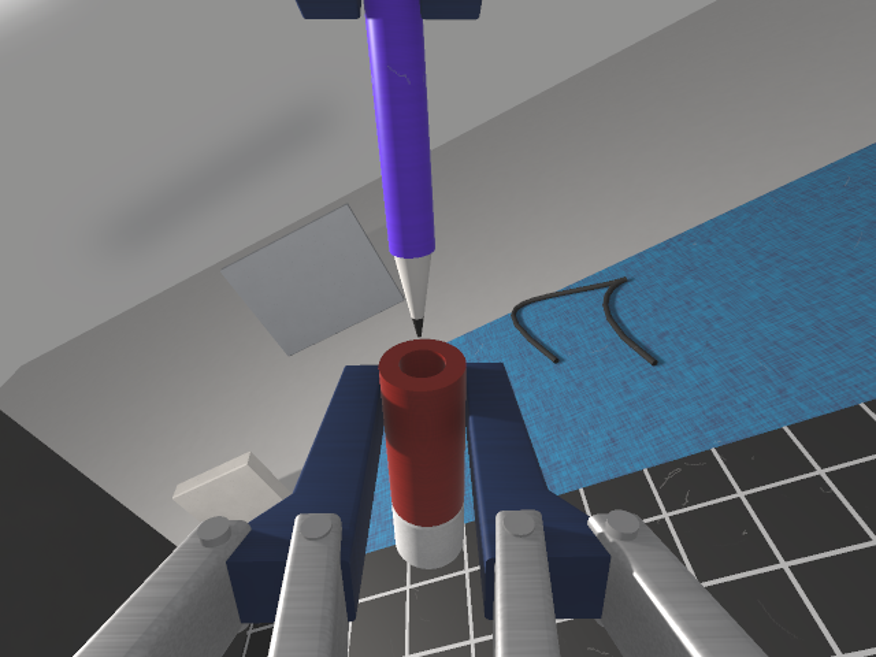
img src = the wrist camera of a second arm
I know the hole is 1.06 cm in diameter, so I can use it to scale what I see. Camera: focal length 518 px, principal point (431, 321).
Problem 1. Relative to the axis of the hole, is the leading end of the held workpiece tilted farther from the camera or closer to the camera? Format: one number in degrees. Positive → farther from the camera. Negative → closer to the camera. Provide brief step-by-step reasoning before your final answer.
Leading end at (419, 336)
50 mm back along its center line: (401, 109)
If it were straight, that would be at (409, 109)
The difference has a component of 0.8 px farther from the camera
At about 0.97 px/mm, that's 0.8 / 0.97 = 0.8 mm
Its back end leans asin(0.8 / 50) = 1° that way, so its leading end points closer to the camera
So: -1

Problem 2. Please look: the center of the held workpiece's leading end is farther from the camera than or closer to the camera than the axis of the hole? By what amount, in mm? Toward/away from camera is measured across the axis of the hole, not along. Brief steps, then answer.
Leading end at (419, 336), hole at (422, 363)
Gap along the axis ≈ 2.0 mm
Pushed straight in, it lands at (419, 343)
Its miss has a component of 20.0 px farther from the camera
Scale that way ≈ 2.51 px/mm
Offset = 20.0 / 2.51 = 8.0 mm
So: 8.0 mm farther
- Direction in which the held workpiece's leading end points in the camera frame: [0.06, 0.86, 0.51]
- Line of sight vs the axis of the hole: 54°
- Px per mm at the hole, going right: 4.5
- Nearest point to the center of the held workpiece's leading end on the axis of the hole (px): (422, 355)
